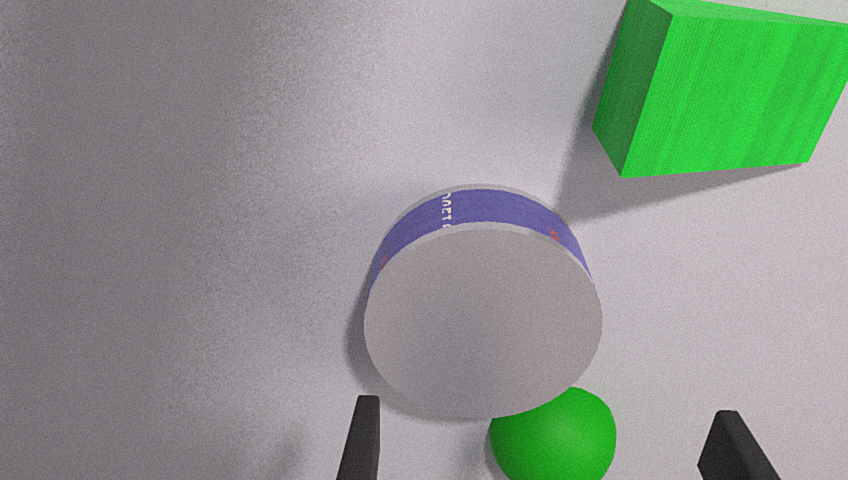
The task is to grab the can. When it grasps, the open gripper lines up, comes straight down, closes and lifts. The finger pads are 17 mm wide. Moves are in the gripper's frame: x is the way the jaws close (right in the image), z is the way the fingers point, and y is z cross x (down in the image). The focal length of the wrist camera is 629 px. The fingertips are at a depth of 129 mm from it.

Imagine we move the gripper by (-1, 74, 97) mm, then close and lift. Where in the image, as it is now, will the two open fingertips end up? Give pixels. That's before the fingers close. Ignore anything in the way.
(399, 373) and (567, 380)

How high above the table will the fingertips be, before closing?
24 mm

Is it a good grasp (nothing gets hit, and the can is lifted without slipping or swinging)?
No
